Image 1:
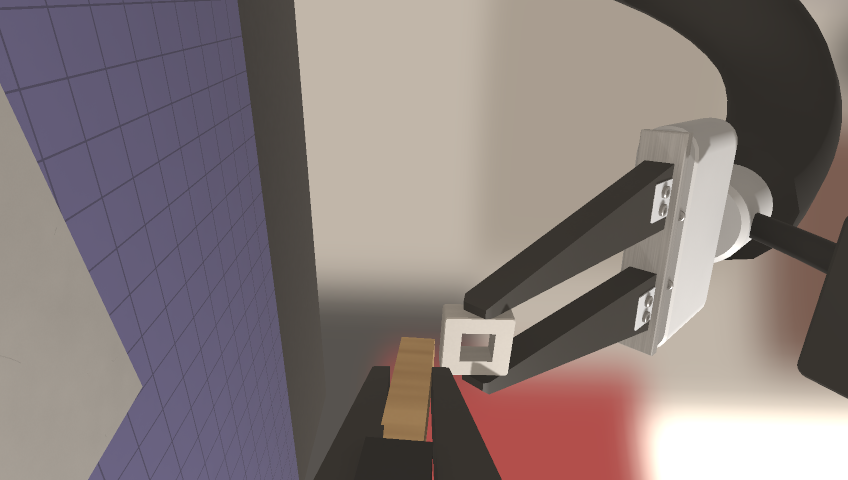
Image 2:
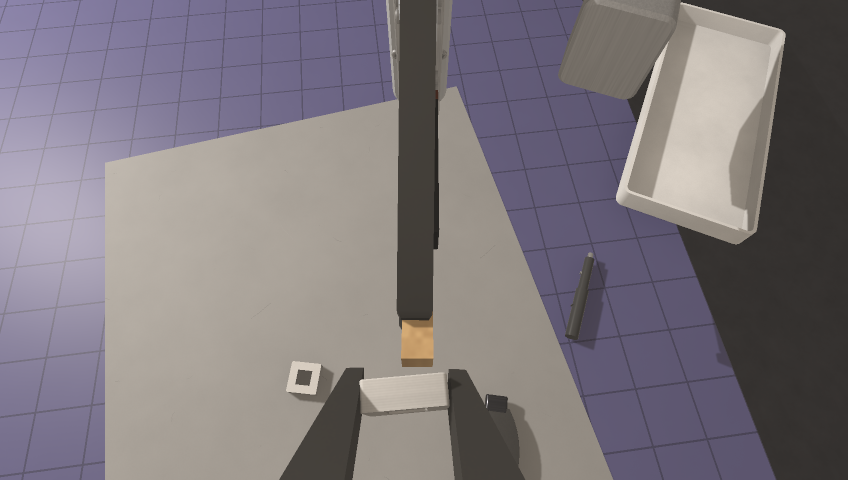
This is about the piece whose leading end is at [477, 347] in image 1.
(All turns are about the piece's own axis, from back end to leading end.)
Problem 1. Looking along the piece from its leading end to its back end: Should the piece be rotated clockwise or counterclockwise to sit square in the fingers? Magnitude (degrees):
counterclockwise, 3°

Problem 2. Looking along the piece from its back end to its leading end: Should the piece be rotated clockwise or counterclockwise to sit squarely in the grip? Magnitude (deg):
clockwise, 3°

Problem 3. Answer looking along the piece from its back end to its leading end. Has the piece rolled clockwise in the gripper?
no

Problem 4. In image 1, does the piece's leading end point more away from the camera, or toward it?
toward
